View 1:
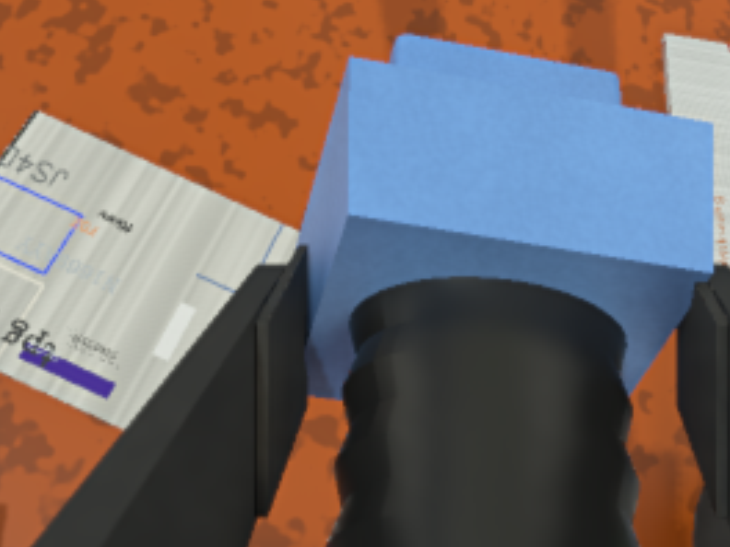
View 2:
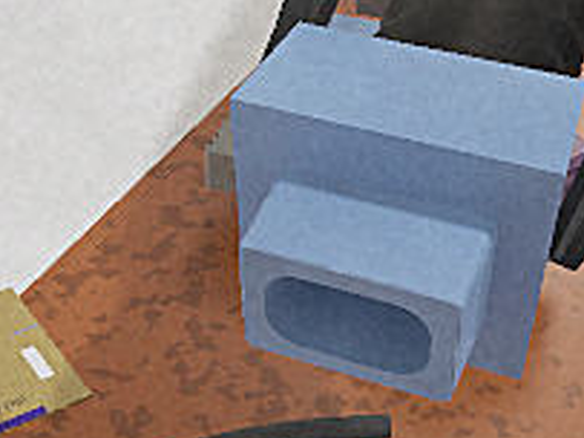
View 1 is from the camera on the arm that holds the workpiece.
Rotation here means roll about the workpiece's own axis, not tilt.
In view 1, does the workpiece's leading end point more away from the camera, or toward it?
away
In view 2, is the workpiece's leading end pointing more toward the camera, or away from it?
toward
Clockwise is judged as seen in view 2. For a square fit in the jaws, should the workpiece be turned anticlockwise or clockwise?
clockwise
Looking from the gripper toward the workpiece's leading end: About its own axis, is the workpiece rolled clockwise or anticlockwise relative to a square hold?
clockwise
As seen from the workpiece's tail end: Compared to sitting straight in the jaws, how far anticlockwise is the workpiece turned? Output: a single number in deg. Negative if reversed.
-15
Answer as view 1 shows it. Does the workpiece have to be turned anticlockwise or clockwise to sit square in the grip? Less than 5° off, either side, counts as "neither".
anticlockwise
